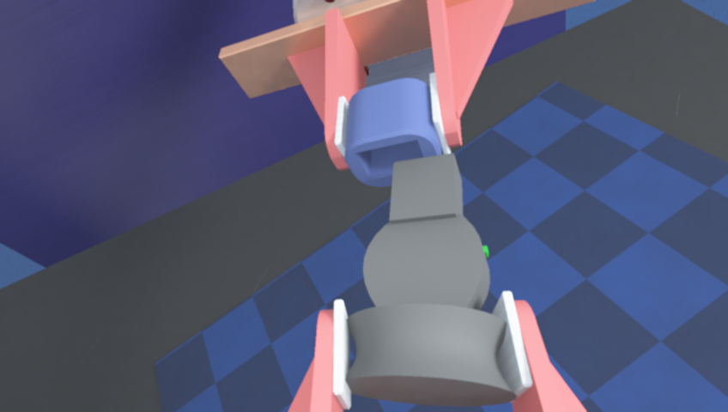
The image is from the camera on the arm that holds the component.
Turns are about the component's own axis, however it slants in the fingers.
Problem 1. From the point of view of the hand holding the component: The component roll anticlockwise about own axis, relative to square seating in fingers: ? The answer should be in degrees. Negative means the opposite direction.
+16.7
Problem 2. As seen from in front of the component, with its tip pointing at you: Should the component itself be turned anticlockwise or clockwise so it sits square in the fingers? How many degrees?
Anticlockwise, 16.7 degrees
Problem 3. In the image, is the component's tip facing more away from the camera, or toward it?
Away
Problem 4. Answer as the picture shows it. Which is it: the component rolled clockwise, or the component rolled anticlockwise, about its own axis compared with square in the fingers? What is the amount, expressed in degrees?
Anticlockwise, 16.7 degrees
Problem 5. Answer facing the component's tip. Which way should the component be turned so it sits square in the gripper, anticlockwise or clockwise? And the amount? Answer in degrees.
Anticlockwise, 16.7 degrees
